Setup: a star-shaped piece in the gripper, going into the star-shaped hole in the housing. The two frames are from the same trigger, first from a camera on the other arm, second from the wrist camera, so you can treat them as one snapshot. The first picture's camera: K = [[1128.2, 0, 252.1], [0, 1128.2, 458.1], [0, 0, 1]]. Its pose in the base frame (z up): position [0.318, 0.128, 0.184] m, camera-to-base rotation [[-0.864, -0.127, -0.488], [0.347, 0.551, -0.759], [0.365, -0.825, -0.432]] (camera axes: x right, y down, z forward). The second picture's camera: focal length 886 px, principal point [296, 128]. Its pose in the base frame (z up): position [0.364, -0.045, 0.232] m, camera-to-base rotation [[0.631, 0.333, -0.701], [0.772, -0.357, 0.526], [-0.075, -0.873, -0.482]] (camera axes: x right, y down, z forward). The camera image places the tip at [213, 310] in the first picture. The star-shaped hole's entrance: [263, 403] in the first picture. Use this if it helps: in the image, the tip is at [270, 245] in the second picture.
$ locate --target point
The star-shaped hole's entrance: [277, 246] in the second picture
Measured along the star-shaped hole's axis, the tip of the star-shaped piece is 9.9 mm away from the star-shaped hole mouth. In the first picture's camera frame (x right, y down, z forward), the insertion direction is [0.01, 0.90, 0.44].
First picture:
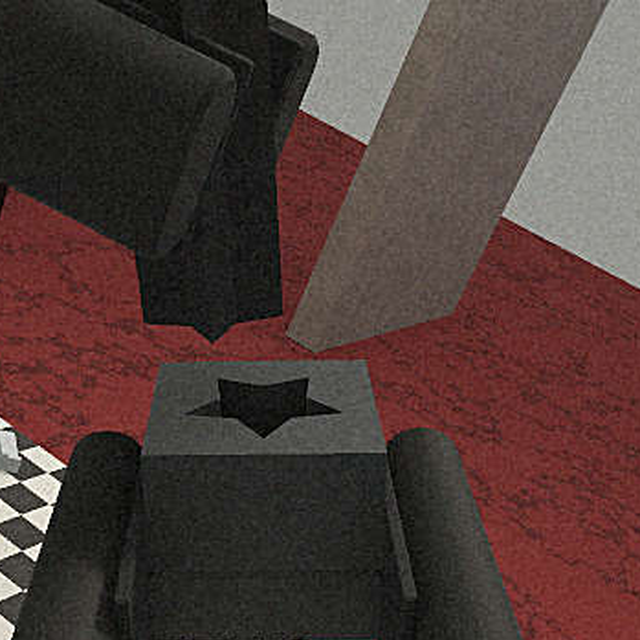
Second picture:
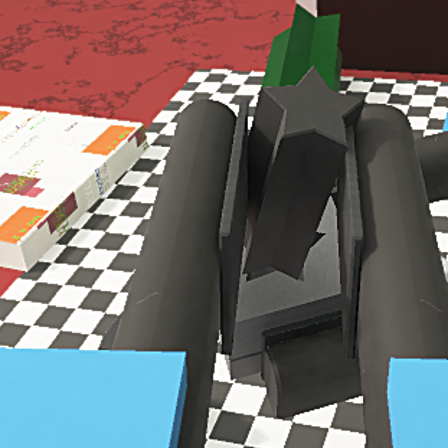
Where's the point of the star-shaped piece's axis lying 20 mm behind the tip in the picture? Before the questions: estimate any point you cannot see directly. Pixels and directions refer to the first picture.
[197, 132]
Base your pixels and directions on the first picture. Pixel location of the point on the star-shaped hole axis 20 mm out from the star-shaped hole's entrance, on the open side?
[261, 225]
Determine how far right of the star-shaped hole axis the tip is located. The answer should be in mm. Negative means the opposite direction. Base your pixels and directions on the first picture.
-5.3
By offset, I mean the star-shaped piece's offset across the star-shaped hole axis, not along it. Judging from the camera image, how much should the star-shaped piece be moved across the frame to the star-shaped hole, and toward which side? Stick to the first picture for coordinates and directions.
5.3 mm toward the right
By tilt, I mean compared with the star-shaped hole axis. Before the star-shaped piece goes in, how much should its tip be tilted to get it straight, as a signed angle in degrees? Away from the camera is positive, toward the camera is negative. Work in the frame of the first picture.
-9°
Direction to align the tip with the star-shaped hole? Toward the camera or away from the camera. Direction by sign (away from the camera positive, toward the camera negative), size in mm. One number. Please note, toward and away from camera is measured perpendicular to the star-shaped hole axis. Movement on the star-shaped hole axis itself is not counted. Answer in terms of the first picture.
-3.0
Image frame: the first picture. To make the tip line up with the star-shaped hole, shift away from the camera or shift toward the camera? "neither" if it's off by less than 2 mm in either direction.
toward
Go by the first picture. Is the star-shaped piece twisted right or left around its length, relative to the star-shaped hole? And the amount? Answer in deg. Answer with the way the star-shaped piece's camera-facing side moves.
1 deg right
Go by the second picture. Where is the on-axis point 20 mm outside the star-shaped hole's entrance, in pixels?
[278, 181]
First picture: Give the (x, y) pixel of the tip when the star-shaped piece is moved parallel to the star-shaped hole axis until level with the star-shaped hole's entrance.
[216, 393]
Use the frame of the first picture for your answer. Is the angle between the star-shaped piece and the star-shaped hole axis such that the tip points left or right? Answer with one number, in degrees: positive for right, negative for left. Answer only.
3
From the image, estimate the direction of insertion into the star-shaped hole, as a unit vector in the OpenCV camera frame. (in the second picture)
[-0.02, 0.64, 0.77]
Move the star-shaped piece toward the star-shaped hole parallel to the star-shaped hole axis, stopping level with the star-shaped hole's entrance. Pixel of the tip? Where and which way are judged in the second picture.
[270, 274]
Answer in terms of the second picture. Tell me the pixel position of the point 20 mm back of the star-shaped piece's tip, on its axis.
[292, 175]
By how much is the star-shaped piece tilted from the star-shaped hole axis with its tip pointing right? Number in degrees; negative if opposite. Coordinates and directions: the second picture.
-10
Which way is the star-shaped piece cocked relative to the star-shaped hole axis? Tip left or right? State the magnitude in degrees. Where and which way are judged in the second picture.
10 deg left
